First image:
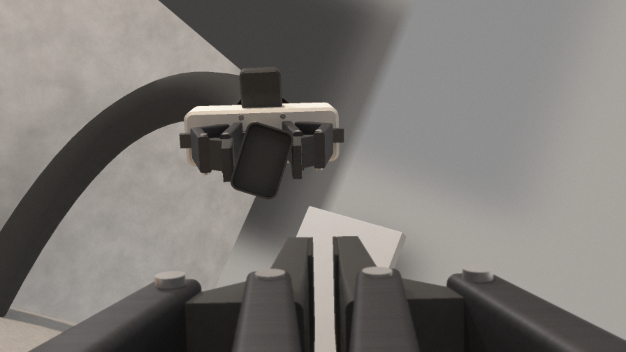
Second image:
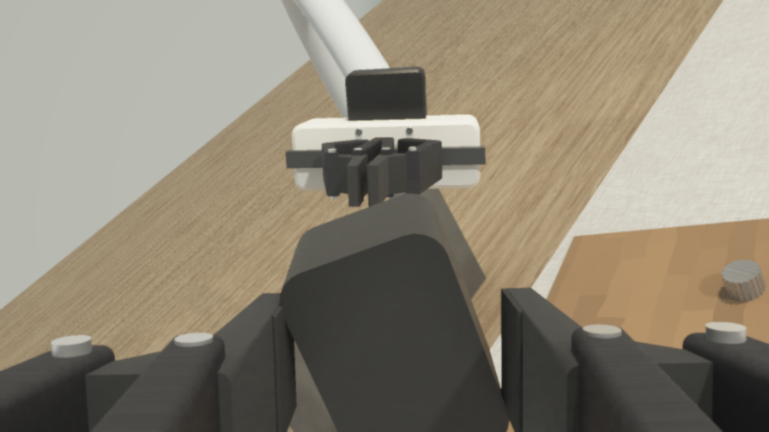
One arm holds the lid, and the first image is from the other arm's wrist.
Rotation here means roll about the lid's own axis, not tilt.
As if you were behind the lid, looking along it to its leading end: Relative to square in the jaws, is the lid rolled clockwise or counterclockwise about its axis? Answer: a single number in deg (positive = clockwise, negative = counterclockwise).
-20

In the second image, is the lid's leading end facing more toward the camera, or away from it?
away
